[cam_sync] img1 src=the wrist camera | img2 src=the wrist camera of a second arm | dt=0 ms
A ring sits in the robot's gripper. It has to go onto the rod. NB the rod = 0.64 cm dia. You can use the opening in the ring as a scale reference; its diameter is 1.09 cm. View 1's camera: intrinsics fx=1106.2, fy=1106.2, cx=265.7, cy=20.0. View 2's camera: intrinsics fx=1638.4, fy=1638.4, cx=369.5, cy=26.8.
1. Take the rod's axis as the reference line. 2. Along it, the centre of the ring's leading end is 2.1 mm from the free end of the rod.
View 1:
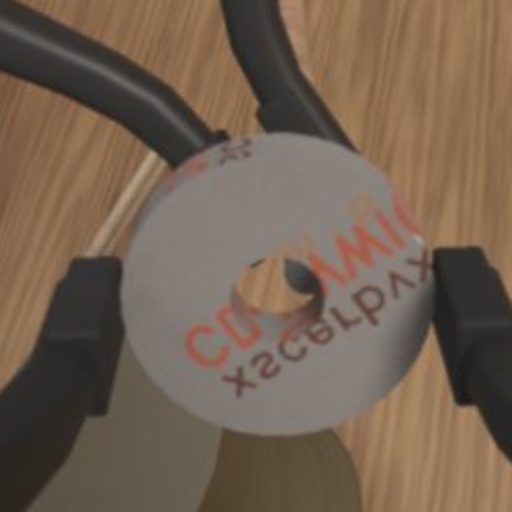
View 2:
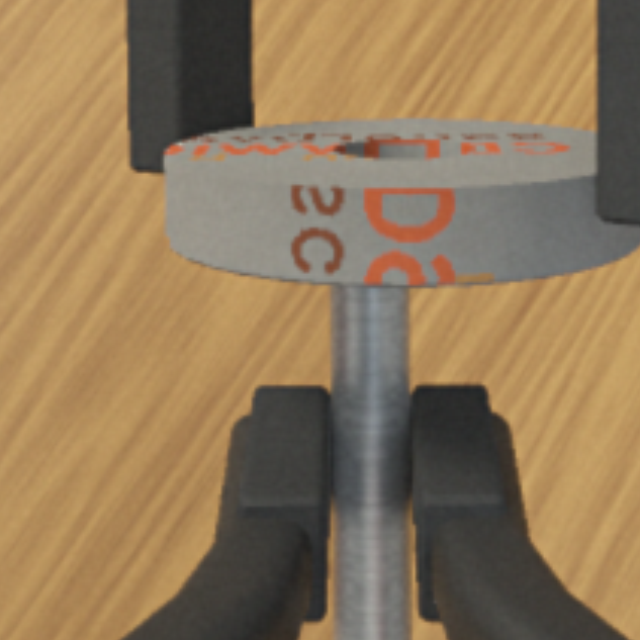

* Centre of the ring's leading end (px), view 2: (404, 234)
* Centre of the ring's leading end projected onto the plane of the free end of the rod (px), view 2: (404, 261)
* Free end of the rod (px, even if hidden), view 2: (369, 253)
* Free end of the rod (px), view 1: (309, 272)
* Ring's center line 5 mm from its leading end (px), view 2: (404, 169)
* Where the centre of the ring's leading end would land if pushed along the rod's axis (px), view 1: (276, 264)
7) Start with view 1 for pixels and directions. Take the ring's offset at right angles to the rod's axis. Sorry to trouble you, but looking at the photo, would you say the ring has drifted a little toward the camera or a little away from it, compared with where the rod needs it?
toward
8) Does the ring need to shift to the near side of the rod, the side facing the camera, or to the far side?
far
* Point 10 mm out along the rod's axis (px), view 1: (313, 314)
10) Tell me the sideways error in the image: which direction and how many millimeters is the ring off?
Left, 4.0 mm
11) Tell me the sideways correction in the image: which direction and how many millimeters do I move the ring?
Right, 4.0 mm
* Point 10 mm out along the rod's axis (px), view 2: (368, 126)
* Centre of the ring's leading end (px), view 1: (277, 272)
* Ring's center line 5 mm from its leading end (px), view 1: (277, 293)
